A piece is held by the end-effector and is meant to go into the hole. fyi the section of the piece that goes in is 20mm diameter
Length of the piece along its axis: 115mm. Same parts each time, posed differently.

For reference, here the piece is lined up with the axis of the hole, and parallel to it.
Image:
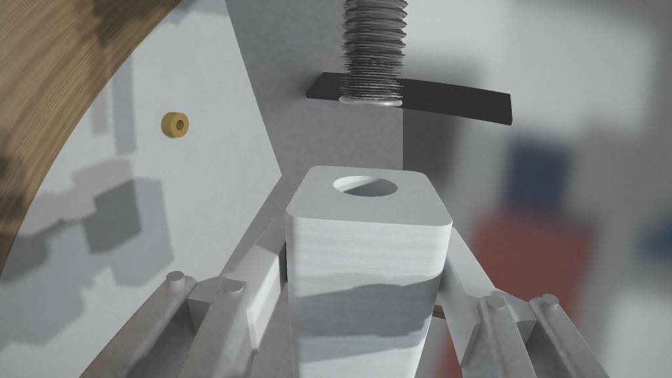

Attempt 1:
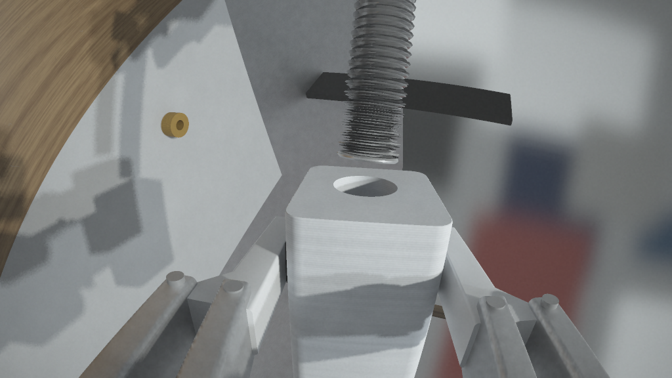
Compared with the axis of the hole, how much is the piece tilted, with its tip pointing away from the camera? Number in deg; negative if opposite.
-8
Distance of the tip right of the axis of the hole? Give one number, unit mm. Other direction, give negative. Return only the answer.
0.1
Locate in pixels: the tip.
(367, 159)
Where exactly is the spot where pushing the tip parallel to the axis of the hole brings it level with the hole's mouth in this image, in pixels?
(365, 185)

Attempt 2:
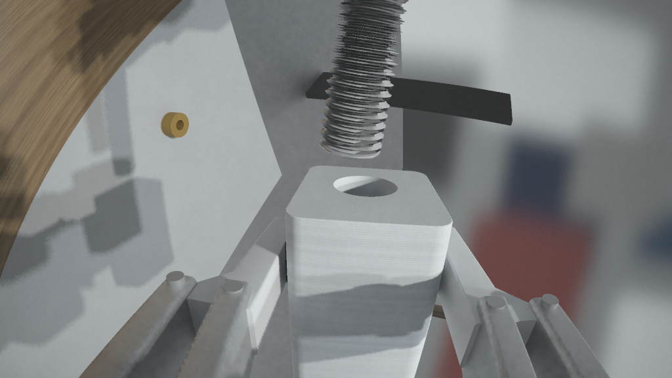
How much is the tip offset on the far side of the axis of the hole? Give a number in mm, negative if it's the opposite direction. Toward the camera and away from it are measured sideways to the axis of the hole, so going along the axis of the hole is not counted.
0.2
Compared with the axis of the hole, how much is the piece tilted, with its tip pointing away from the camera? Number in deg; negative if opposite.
7
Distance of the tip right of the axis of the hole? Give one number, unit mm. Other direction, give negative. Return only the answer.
-5.7
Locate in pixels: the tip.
(349, 148)
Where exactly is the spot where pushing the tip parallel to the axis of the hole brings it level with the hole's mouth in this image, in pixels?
(347, 184)

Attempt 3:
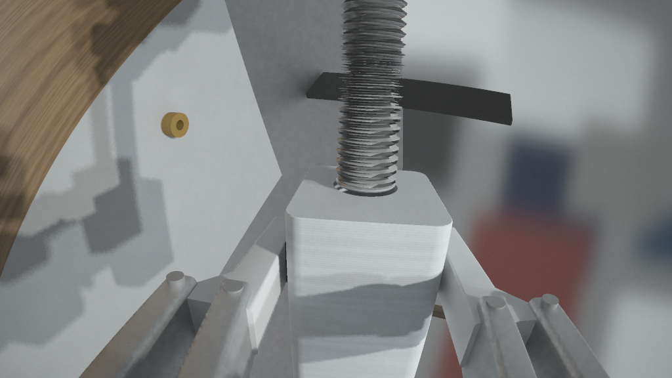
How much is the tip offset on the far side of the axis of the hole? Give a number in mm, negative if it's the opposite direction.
-0.2
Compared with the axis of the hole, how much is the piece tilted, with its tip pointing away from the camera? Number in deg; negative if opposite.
0
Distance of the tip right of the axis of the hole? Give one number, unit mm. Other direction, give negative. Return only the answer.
0.0
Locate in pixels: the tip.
(365, 183)
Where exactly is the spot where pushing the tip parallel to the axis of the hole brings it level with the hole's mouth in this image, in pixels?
(365, 185)

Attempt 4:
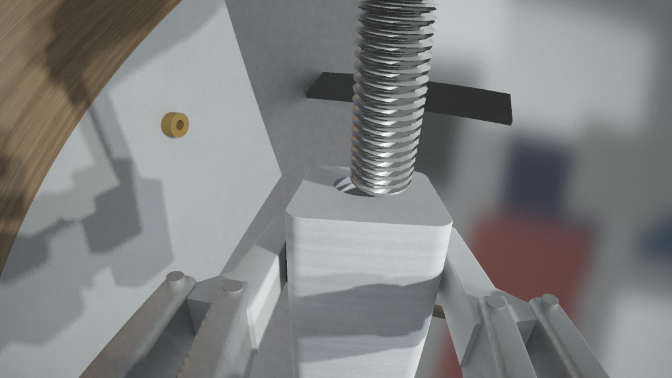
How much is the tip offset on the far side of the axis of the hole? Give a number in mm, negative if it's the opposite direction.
-1.4
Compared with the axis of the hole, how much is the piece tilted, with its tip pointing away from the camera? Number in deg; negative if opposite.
21
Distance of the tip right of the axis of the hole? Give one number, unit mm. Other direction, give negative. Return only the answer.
4.5
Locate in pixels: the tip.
(380, 177)
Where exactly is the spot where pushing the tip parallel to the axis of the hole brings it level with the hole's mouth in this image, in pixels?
(379, 187)

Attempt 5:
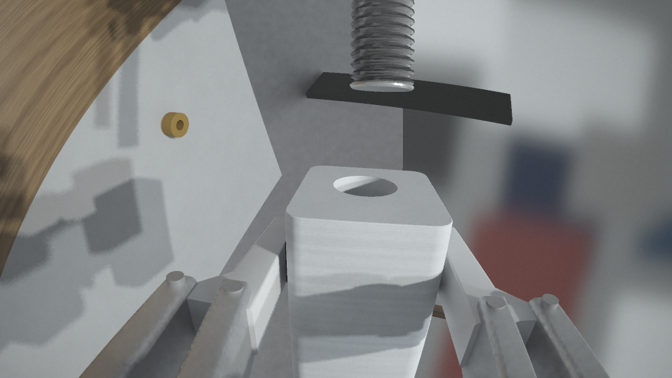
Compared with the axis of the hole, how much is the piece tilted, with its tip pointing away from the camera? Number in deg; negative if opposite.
-7
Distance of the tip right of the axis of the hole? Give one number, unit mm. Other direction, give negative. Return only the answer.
3.2
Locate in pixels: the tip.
(381, 89)
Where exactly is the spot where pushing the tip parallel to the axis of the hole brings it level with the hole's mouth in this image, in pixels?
(375, 185)

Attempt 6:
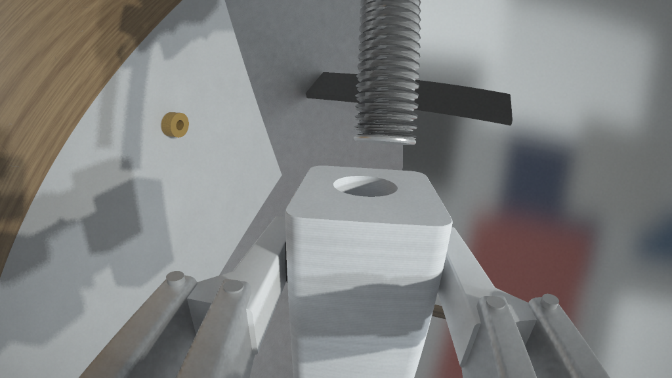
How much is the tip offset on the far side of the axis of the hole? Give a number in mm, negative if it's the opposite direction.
-1.2
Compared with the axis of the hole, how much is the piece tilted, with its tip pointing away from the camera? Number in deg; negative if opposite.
-13
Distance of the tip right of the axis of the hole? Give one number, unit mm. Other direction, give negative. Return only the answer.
5.0
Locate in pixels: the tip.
(384, 142)
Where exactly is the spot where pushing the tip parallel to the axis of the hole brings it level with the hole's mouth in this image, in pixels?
(381, 187)

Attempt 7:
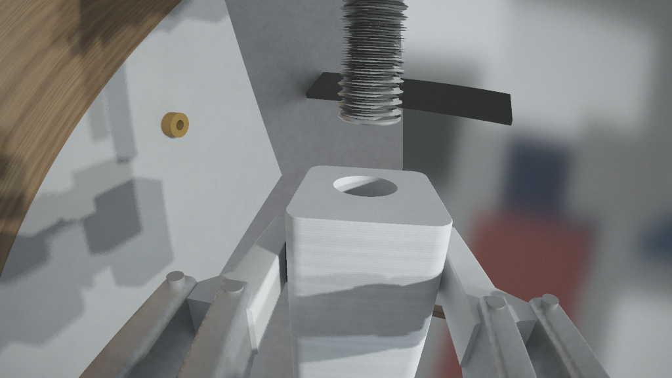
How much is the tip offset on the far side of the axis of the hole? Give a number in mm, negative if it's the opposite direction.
-0.1
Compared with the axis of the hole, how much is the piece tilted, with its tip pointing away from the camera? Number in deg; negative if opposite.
6
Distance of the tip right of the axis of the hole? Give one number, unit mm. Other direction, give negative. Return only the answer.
-0.2
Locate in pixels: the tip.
(369, 118)
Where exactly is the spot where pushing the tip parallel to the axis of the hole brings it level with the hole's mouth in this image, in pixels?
(364, 185)
